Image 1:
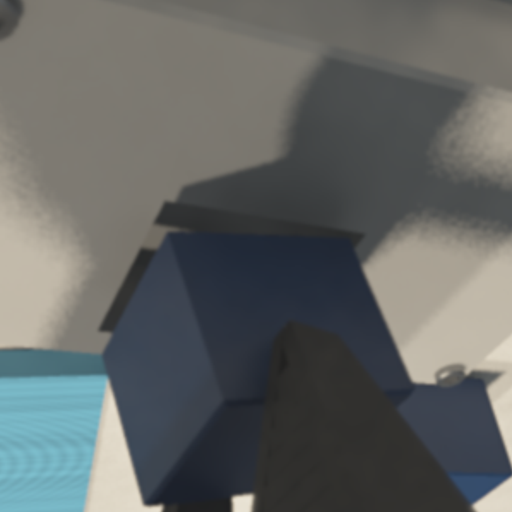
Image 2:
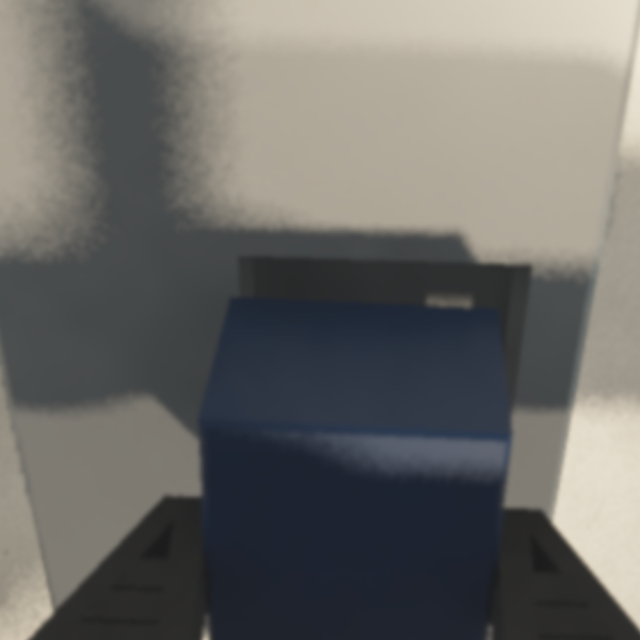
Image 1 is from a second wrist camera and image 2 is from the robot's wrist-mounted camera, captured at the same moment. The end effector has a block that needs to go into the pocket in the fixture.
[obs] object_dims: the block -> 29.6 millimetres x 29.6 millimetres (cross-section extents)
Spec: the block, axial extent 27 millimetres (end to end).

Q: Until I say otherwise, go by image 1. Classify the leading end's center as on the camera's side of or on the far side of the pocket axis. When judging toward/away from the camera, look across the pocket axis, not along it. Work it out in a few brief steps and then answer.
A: Image 1: leading end at (221,294), pocket at (226,284)
Image 2: leading end at (359,413), pocket at (380,376)
Let g be the gap along the axis, d the offset away from image 1's camera, and s the offset to the right in image 1
s ≈ -1.1 mm
In image 1 it looks 1.3 mm out along the axis: 0.82 g + 0.58 d = 1.3
In image 2 it looks -2.4 mm across the axis (right is positive): 0.88 d - 0.47 s = -2.4
Solving: g = 3.9 mm, d = -3.3 mm
Answer: Camera's side
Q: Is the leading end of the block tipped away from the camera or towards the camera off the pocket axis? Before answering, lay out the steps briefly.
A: If it were straight, the block would be seen about 55° from end-on
It's seen about 59° from end-on
Its tail end leans 59 - 55 = 4° away from the camera, so its leading end points towards the camera
Answer: Towards
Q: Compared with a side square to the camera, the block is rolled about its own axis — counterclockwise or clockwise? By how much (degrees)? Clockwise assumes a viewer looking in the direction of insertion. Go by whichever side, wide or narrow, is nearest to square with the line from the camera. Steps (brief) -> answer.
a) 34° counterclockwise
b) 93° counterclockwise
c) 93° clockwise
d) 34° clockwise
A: Across its leading end, its midline runs from (134,294) to (299,294)
Square to the camera, that would run from (132,325) to (309,263)
So it's rolled about 34° clockwise
Answer: d
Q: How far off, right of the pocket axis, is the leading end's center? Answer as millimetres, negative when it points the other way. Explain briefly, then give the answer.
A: Leading end at (221,294), pocket at (226,284)
Gap along the axis ≈ 3.9 mm
Pushed straight in, it lands at (217,273)
Its miss has a component of 7.4 px left
Scale that way ≈ 6.48 px/mm
Offset = 7.4 / 6.48 = 1.1 mm
Answer: -1.1
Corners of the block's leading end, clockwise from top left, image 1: (168,230), (342,237), (262,343), (105,348)
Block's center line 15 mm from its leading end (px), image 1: (250,378)
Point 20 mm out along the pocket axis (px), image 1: (247,395)
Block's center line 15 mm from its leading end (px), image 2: (354,486)
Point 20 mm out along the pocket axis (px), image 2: (378,492)
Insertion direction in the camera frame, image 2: [0.03, -0.68, 0.74]
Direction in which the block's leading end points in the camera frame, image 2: [0.05, -0.56, 0.82]
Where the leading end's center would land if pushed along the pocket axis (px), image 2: (360,392)
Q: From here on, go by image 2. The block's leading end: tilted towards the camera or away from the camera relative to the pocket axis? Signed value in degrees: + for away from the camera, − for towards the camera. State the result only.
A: 8
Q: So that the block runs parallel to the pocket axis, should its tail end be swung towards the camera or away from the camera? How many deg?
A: 8° away
